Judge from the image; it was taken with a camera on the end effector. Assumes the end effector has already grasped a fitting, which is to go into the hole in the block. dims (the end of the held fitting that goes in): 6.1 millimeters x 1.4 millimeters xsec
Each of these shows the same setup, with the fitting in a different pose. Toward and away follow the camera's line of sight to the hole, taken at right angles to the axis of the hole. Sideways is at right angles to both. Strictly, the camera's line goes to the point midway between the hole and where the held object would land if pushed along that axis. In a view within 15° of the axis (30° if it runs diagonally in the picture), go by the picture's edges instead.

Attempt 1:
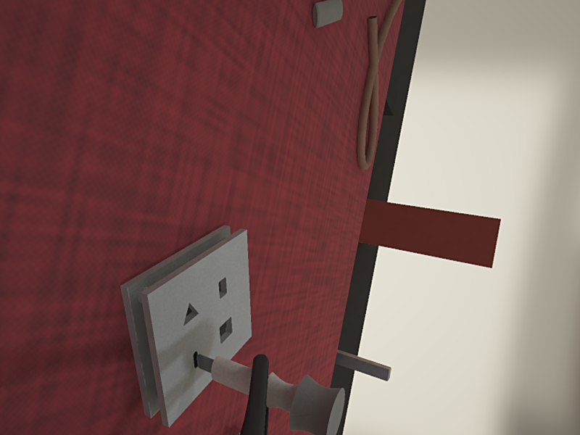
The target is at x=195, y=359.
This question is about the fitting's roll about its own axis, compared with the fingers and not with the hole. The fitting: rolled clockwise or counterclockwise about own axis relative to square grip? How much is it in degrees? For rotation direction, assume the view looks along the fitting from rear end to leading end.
0.0°
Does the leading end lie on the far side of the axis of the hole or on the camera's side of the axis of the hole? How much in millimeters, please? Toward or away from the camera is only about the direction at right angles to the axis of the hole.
0.0 mm
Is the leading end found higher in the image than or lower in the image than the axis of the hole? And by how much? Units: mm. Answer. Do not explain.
0.0 mm
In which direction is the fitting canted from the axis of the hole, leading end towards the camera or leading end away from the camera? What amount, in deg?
0.0°
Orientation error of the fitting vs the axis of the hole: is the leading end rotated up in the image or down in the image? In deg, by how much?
0.0°
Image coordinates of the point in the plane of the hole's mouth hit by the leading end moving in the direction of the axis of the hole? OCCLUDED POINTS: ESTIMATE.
x=195, y=359
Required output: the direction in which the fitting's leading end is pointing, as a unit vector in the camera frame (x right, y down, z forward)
[-0.89, -0.17, 0.42]

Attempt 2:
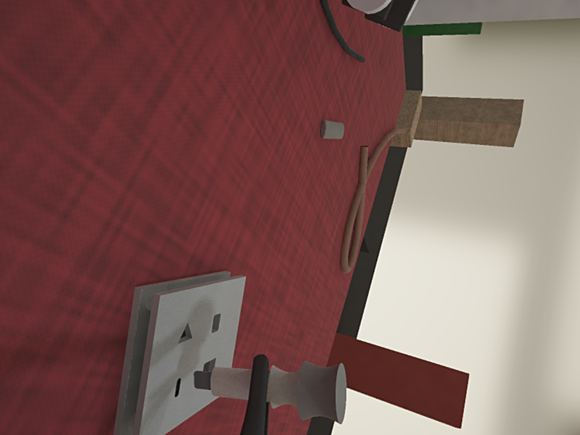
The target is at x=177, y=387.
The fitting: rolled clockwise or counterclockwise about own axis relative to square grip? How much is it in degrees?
Clockwise, 22.0°
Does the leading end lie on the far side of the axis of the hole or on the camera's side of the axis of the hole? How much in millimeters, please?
Camera's side, 3.4 mm
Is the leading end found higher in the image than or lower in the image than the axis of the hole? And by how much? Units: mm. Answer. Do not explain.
Higher, 4.5 mm
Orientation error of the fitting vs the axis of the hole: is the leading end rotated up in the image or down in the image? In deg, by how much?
Down, 13.8°
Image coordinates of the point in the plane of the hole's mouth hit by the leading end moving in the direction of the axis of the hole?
x=179, y=372
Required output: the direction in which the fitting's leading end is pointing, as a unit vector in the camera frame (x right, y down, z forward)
[-0.94, 0.06, 0.33]

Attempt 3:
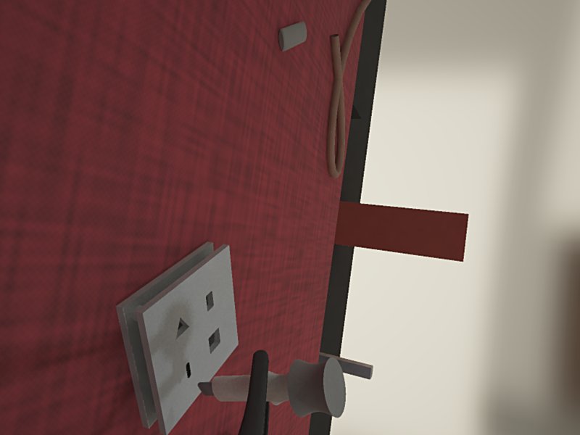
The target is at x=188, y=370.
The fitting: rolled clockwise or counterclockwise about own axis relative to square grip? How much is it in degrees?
Counterclockwise, 6.8°
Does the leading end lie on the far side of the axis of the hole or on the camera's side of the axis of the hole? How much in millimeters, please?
Camera's side, 3.9 mm
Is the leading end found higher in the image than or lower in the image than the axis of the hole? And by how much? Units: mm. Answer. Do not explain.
Lower, 4.6 mm
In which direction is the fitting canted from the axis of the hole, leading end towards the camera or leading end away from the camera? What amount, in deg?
Away, 14.4°
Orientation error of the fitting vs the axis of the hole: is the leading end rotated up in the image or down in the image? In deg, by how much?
Down, 13.1°
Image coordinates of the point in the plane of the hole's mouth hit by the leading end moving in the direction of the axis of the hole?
x=178, y=381
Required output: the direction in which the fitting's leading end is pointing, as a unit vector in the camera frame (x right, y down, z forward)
[-0.87, 0.21, 0.44]

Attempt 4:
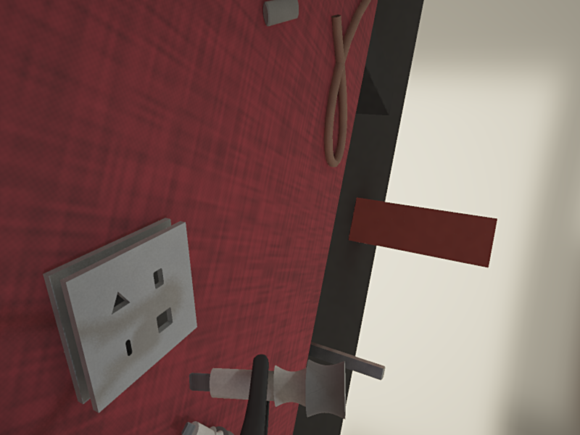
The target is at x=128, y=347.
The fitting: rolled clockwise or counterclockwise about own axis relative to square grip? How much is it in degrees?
Clockwise, 16.2°
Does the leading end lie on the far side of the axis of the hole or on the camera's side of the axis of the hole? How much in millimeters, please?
Far side, 2.4 mm
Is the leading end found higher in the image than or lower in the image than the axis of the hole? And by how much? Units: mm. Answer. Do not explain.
Lower, 2.0 mm
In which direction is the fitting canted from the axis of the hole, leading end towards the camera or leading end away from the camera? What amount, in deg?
Towards, 7.8°
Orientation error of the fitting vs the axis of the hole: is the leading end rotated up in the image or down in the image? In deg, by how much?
Down, 17.5°
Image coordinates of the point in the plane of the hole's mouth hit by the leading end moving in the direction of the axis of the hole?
x=129, y=354
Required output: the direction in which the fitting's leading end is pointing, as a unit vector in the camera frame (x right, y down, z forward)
[-0.99, 0.02, 0.16]

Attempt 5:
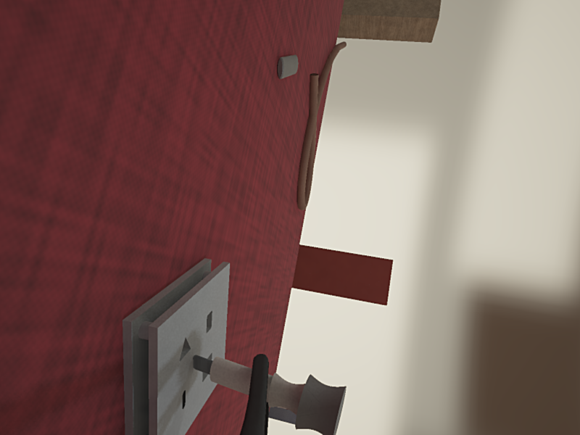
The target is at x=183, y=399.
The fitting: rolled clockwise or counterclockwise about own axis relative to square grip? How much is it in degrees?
Clockwise, 0.1°
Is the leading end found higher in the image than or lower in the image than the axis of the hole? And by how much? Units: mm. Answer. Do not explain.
Higher, 12.1 mm
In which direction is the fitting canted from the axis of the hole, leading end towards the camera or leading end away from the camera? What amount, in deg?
Away, 3.2°
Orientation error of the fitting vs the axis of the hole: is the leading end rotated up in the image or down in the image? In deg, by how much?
Up, 5.5°
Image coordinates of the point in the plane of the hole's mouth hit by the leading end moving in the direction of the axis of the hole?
x=193, y=361
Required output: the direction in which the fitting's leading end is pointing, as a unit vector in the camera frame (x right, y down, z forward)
[-0.94, -0.20, 0.29]

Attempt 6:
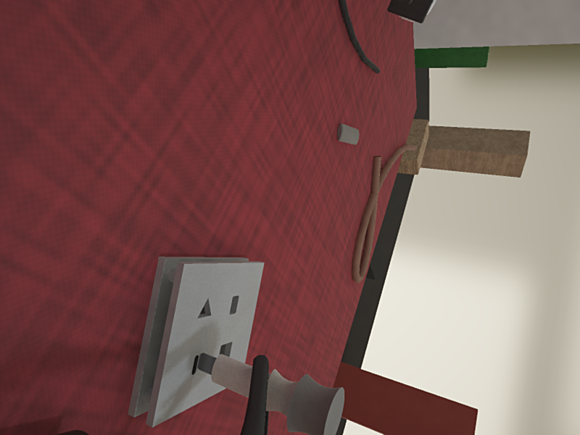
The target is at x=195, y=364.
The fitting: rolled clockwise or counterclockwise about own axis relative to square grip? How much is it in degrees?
Clockwise, 28.7°
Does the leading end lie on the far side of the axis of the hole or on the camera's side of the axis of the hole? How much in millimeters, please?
Far side, 1.3 mm
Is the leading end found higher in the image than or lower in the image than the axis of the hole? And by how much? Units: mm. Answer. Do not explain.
Higher, 1.9 mm
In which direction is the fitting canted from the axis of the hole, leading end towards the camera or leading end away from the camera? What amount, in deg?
Away, 1.4°
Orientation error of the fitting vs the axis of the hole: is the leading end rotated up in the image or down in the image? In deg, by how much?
Up, 0.3°
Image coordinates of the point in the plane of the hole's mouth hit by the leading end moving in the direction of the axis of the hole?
x=199, y=360
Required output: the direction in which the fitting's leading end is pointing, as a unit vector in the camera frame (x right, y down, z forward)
[-0.88, -0.15, 0.46]

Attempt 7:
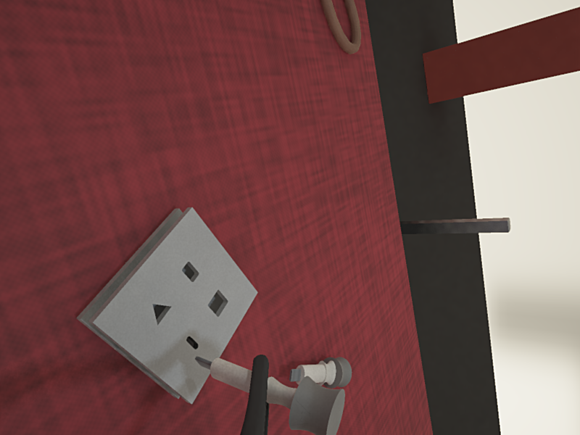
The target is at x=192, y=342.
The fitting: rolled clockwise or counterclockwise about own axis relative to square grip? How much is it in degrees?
Counterclockwise, 24.9°
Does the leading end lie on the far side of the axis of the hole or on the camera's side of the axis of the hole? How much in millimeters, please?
Camera's side, 1.9 mm
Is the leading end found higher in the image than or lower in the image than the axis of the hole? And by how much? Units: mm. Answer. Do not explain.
Lower, 5.3 mm
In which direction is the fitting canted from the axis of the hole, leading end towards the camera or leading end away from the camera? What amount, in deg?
Towards, 16.2°
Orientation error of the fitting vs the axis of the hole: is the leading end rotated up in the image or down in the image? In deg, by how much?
Up, 5.2°
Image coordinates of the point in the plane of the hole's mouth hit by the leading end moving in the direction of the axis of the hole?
x=183, y=356
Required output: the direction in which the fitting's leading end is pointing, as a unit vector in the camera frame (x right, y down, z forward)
[-0.89, -0.17, 0.42]

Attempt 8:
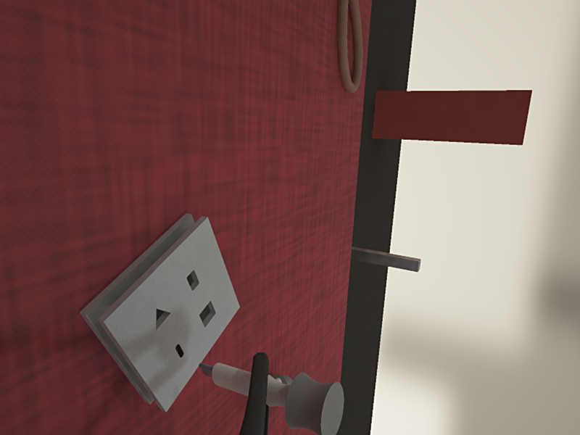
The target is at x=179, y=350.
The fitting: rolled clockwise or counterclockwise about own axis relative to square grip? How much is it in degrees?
Counterclockwise, 14.9°
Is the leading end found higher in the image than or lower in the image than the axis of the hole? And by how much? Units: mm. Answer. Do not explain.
Lower, 2.8 mm
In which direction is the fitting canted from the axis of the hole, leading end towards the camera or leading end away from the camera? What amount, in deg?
Away, 6.7°
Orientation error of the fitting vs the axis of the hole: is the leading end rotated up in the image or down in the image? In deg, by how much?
Down, 2.6°
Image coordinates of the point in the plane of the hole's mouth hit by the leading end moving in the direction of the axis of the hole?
x=178, y=359
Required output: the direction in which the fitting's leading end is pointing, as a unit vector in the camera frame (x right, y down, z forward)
[-0.86, -0.04, 0.51]
